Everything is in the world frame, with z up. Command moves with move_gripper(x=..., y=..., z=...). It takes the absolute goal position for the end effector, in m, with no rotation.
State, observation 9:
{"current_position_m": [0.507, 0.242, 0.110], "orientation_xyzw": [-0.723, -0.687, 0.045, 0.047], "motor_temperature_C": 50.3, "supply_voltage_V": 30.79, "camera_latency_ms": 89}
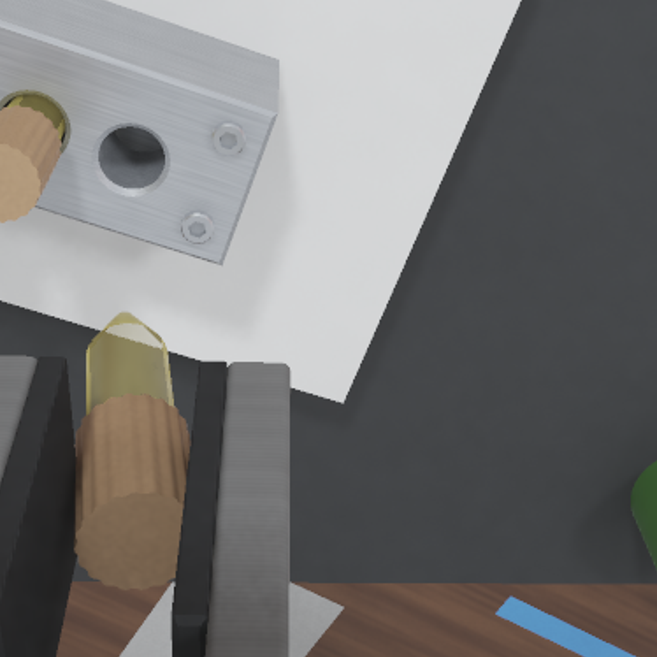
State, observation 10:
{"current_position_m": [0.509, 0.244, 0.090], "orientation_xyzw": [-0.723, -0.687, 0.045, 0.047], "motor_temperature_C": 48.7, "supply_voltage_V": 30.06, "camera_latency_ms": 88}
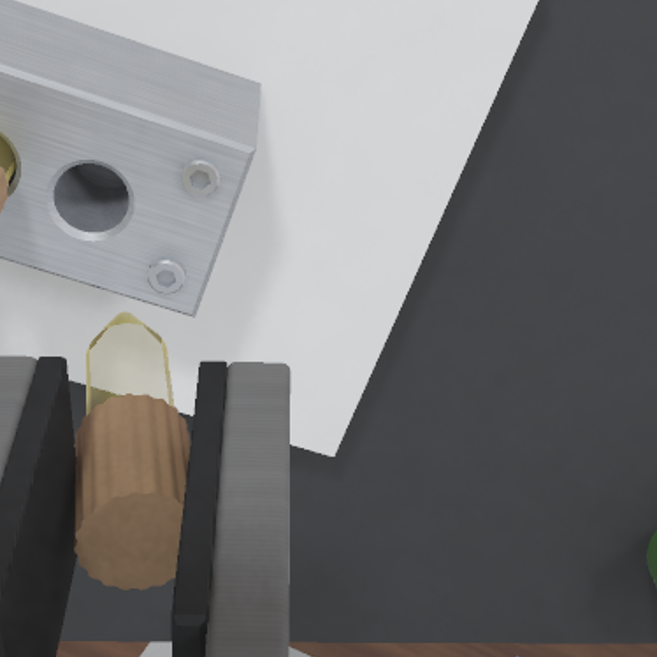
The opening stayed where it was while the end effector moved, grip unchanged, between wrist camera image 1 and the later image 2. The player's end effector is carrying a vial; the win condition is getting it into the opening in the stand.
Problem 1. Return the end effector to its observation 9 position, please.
move_gripper(x=0.507, y=0.242, z=0.110)
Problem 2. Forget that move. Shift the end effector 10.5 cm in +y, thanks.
move_gripper(x=0.509, y=0.349, z=0.090)
